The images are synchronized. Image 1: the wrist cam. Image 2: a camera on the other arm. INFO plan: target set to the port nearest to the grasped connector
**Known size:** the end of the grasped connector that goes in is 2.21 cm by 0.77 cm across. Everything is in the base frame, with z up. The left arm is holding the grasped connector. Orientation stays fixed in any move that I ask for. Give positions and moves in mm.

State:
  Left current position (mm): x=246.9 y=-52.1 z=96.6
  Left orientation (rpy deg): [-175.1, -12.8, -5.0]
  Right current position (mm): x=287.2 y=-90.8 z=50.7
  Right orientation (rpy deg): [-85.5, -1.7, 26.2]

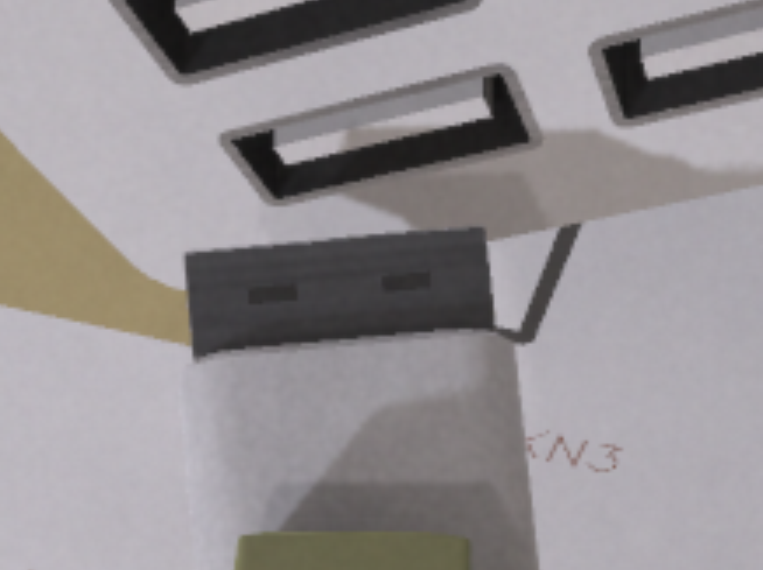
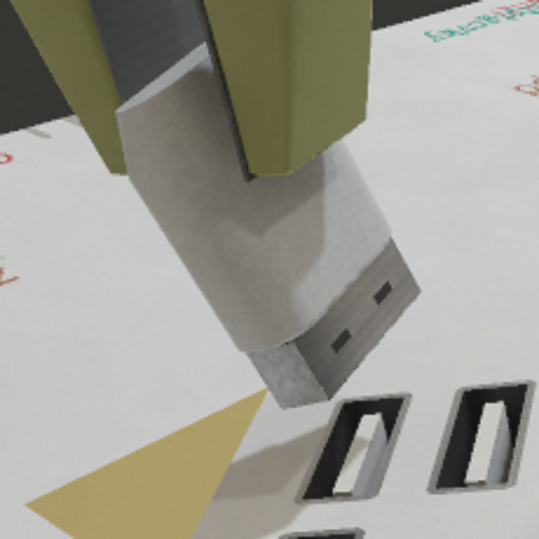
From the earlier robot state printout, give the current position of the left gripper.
x=246.9 y=-52.1 z=96.6
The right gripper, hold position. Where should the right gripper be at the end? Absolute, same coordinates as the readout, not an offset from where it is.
x=287.2 y=-90.8 z=50.7
